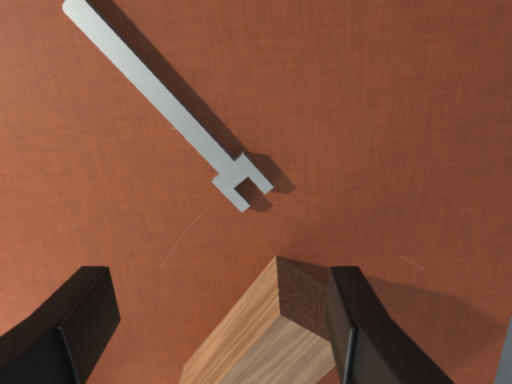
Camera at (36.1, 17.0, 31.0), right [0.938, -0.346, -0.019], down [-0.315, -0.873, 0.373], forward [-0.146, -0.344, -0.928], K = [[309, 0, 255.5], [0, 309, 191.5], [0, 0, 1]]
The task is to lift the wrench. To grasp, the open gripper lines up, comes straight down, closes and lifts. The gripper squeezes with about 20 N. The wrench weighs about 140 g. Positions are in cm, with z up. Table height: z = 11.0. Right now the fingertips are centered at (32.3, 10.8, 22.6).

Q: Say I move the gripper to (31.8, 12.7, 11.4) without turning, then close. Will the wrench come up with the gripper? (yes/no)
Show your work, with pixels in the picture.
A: Open fingertips: (169, 159) and (278, 158)
Their height above the table: 0.4 cm
Way in: clear.
The fingers overlap it by 0.3 cm from their tips.
Width at the pads: 4.5 cm
Once gripped, the pads press on it about 5° from head-on.
Weight: about 140 g
Center of mass: (183, 118), 4.0 cm horizontally from the middle of where it's gripped
The pads can hold that.
Answer: yes

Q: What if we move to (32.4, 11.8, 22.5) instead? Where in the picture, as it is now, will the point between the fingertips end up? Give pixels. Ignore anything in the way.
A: (212, 268)

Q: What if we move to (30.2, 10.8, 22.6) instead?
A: (165, 310)
